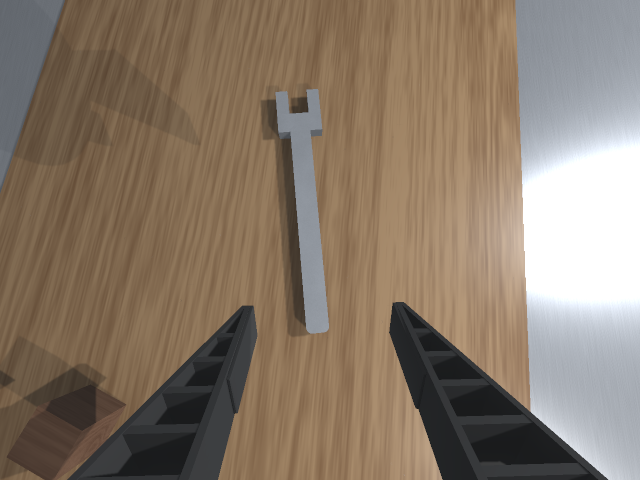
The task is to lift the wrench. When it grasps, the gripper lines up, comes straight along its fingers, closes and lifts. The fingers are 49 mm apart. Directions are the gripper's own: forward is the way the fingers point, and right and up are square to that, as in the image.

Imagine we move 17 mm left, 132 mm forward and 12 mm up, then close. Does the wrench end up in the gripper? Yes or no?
Yes

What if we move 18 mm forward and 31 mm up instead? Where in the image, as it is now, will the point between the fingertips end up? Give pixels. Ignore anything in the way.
[321, 222]

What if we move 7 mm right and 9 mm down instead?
[342, 338]

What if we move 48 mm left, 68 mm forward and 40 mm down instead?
[246, 299]

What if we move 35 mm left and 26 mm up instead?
[214, 257]

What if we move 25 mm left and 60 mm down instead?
[268, 425]

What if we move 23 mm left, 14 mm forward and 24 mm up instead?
[261, 243]

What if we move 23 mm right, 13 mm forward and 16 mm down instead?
[375, 326]

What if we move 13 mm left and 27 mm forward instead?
[292, 279]
